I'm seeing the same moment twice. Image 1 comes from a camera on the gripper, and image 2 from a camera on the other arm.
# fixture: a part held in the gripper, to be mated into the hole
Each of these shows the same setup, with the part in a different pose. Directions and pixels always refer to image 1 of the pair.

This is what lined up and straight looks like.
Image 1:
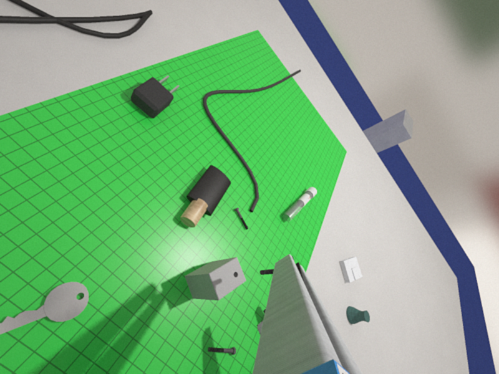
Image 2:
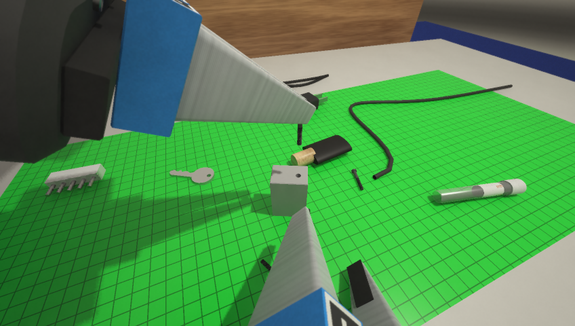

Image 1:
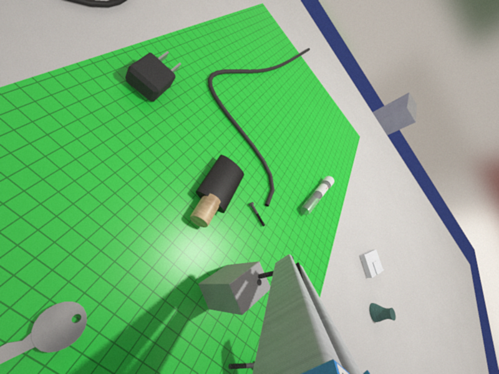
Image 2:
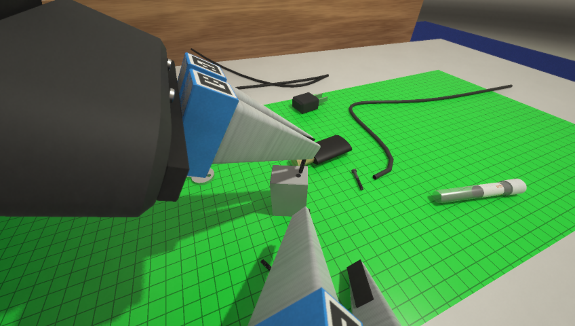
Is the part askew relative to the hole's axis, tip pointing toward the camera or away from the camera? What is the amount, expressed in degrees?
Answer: 8° toward

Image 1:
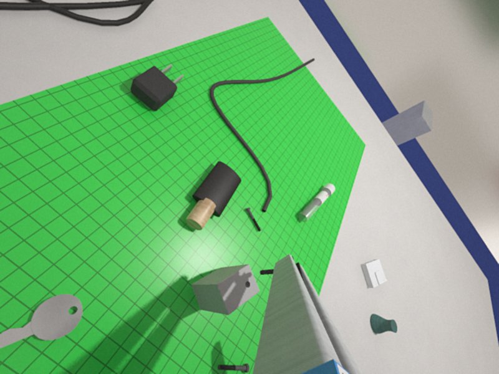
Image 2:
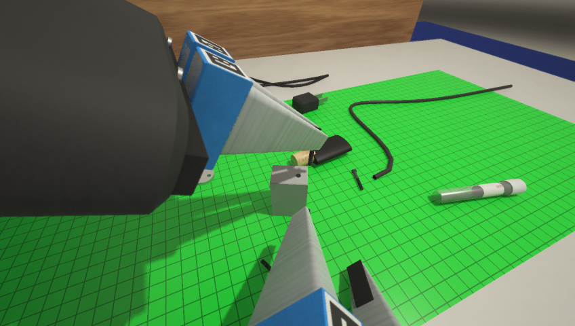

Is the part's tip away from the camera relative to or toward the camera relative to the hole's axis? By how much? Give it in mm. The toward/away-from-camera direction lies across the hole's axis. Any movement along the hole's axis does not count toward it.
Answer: 5.5 mm away

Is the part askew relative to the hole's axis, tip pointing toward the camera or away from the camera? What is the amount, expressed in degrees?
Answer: 3° toward

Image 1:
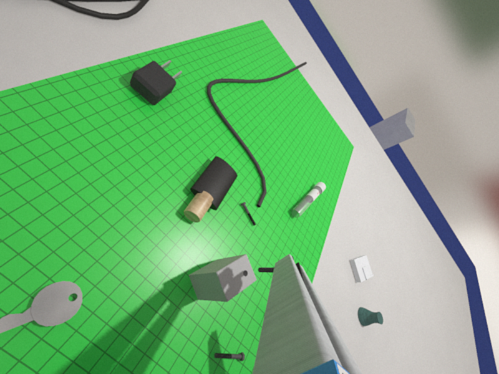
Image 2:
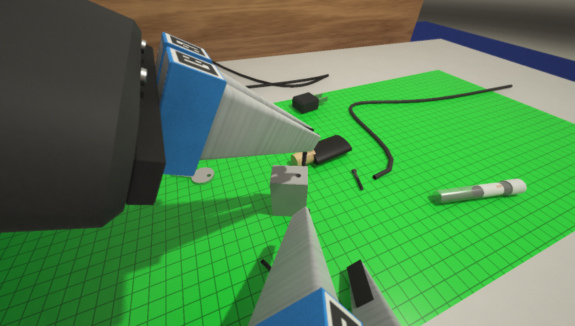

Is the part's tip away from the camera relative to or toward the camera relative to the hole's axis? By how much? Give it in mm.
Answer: 3.2 mm away

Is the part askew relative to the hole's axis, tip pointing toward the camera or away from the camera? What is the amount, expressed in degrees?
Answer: 3° toward

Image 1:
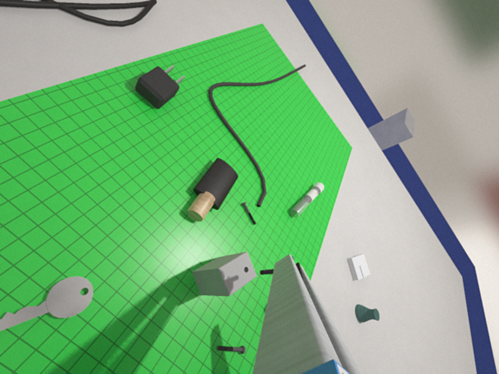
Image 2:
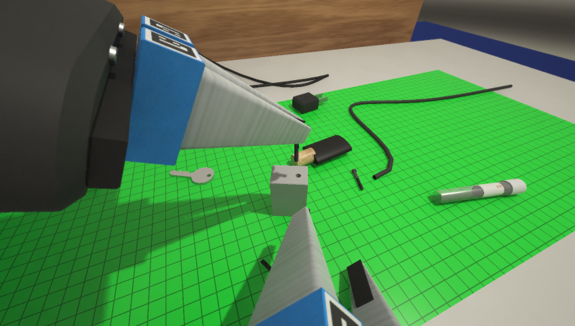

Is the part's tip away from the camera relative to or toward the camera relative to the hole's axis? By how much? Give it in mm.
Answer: 0.7 mm toward

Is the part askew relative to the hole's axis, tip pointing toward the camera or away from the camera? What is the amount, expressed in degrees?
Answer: 0°

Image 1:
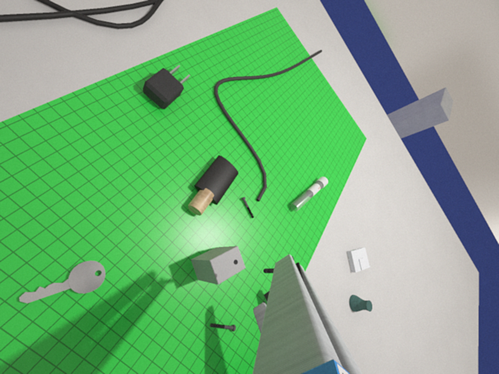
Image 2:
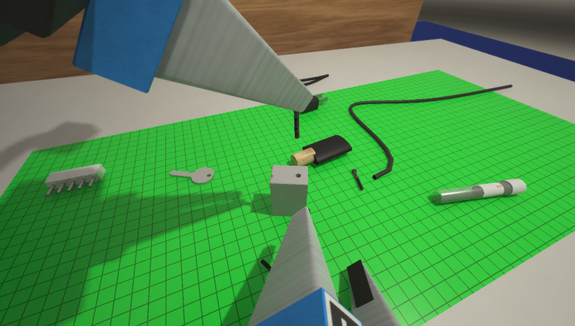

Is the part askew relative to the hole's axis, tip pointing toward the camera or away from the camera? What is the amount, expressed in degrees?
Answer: 5° away
